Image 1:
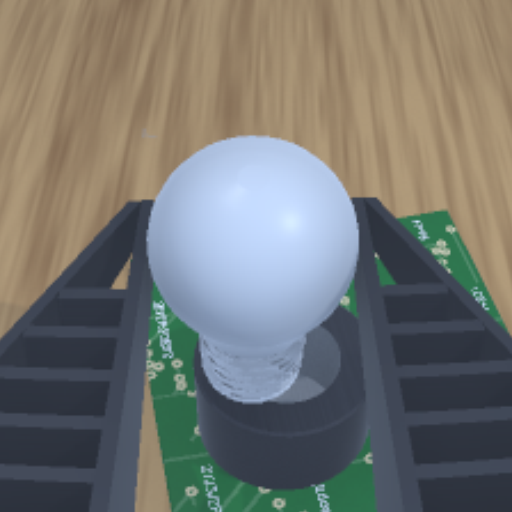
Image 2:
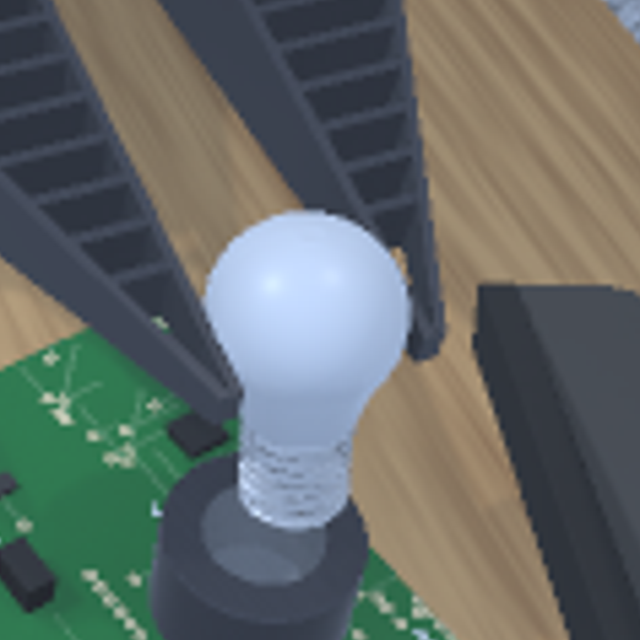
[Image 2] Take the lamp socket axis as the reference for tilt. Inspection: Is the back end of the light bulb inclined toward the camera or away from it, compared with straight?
The back end is inclined 8° away from the camera.
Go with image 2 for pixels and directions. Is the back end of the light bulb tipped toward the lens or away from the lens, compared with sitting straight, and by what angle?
Away from the lens, 8°
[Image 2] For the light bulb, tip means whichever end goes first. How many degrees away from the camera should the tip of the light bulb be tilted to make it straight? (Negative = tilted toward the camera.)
8°
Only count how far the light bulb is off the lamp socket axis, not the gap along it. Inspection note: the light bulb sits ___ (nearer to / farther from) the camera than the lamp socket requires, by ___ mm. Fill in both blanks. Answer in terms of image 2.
Farther from, 4.9 mm
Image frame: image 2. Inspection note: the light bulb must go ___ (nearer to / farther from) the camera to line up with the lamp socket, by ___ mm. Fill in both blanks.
Nearer to, 4.9 mm
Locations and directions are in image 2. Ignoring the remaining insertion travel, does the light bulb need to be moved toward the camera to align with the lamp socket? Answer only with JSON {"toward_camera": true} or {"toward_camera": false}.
{"toward_camera": true}
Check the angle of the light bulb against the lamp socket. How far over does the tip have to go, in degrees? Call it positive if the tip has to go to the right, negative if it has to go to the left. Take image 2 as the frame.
-7°
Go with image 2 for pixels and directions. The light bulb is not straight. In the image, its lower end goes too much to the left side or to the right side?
right
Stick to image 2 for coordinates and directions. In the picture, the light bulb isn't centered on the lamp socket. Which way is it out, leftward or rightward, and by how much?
Rightward, 2.3 mm
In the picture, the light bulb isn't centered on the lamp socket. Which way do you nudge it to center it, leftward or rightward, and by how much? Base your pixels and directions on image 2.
Leftward, 2.3 mm
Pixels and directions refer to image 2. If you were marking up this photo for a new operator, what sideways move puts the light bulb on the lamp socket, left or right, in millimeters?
Left, 2.3 mm
